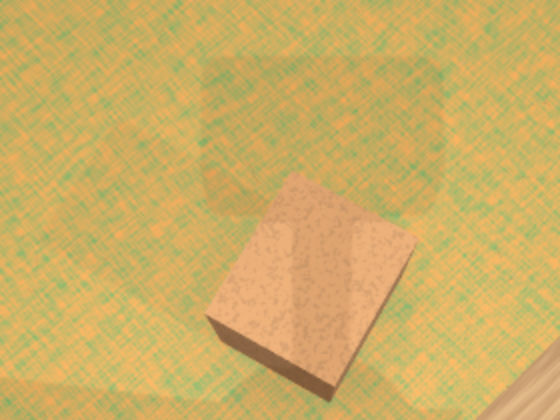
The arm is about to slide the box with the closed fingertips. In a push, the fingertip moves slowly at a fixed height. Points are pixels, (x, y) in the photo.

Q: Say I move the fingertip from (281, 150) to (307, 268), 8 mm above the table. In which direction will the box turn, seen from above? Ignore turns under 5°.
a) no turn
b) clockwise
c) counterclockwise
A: a
